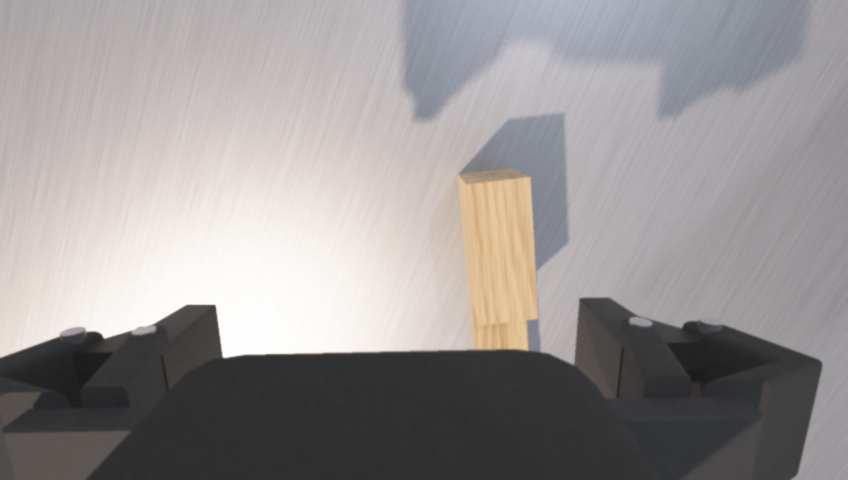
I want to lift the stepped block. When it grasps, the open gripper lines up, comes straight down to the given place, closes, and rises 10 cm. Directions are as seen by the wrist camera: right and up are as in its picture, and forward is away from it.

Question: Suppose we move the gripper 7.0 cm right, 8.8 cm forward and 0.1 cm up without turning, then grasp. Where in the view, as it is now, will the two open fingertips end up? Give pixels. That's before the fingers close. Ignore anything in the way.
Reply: (457, 296) and (662, 293)

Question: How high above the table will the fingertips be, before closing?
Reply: 2.1 cm

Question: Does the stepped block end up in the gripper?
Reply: Yes

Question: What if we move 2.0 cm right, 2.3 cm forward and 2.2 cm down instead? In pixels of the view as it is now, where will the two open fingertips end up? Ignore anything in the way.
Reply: (314, 396) and (613, 391)

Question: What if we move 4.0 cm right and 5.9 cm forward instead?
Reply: (387, 309) and (626, 305)

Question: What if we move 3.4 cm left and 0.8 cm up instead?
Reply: (96, 315) and (452, 309)

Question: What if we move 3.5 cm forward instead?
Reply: (267, 320) and (542, 315)
